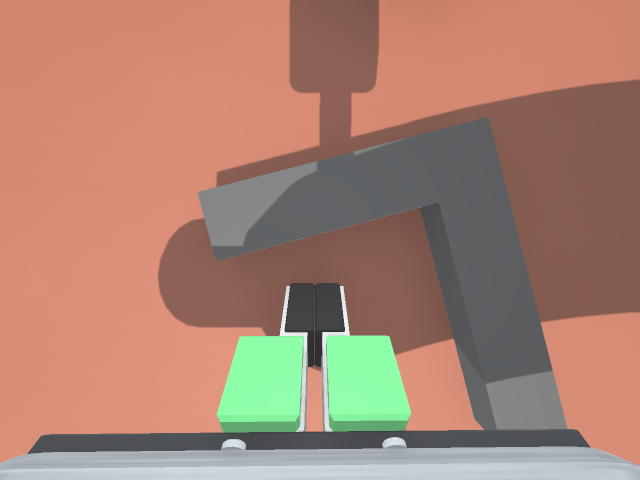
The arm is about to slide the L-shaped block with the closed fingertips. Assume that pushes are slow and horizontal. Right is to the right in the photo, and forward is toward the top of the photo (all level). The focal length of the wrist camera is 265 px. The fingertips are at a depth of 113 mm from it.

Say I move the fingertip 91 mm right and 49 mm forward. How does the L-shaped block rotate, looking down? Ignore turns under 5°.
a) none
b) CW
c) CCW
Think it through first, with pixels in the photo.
The push goes from (314, 301) to (524, 188).
In the photo, it goes mostly right.
The center of mass is at (414, 248).
The push's line passes through the center of mass.
Pushing right, through the center of mass, slides it with almost no turn.
Answer: a
